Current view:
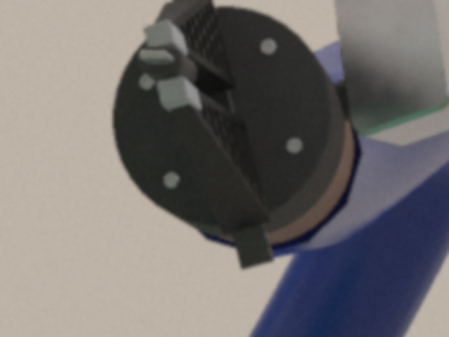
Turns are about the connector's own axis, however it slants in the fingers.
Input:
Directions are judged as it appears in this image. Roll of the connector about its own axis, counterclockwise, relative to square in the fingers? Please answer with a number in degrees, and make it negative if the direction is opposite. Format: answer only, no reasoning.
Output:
-18
